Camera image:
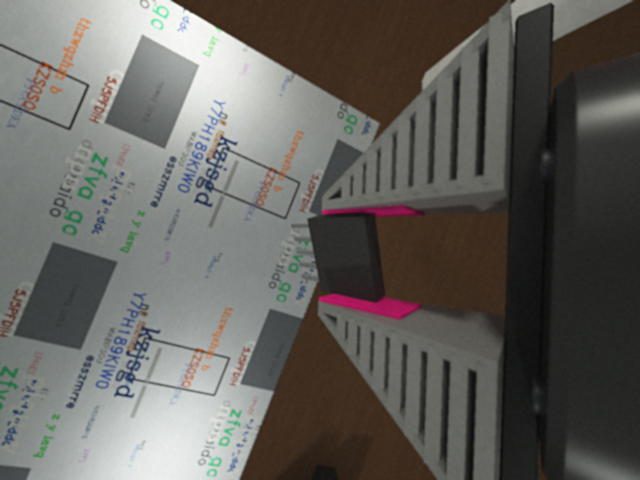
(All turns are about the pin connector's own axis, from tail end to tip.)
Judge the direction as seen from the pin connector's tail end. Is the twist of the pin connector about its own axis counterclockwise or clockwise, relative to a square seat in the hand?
Counterclockwise
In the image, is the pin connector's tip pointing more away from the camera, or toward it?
Away
